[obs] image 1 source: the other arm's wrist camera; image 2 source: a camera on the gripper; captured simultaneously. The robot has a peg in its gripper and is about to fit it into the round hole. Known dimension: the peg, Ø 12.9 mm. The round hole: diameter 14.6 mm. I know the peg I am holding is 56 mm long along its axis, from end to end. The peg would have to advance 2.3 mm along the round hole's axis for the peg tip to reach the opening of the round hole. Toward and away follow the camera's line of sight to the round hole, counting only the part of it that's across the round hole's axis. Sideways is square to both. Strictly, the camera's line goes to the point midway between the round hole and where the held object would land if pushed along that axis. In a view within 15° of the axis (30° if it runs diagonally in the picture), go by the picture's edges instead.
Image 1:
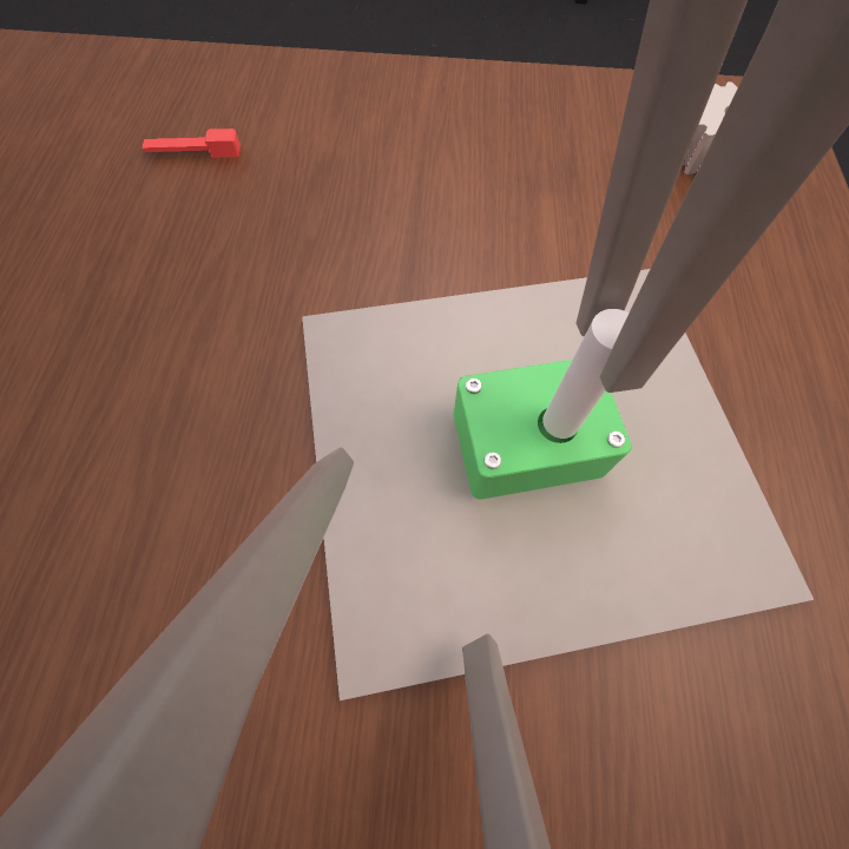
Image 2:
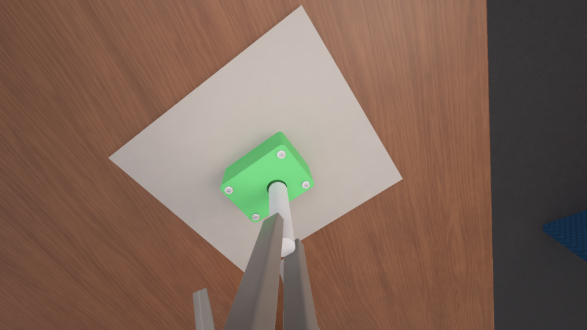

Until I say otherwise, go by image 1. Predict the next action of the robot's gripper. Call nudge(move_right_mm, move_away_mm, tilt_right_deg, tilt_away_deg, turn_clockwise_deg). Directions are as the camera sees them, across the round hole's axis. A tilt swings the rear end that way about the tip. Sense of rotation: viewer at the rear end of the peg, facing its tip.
nudge(-0.5, -0.2, 0, 0, 0)
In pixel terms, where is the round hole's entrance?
[557, 424]
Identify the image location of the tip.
[561, 421]
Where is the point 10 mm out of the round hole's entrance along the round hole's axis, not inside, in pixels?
[565, 412]
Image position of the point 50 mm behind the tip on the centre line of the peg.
[609, 342]
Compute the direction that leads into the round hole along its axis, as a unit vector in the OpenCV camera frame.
[-0.02, 0.42, 0.91]
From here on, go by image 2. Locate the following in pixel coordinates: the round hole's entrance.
[277, 188]
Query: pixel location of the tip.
[277, 190]
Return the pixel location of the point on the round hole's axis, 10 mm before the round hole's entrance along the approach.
[277, 196]
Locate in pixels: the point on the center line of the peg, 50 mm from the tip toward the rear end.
[282, 239]
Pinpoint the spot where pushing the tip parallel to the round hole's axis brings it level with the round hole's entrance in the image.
[277, 188]
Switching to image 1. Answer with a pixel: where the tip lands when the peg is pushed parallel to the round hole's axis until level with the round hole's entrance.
[559, 424]
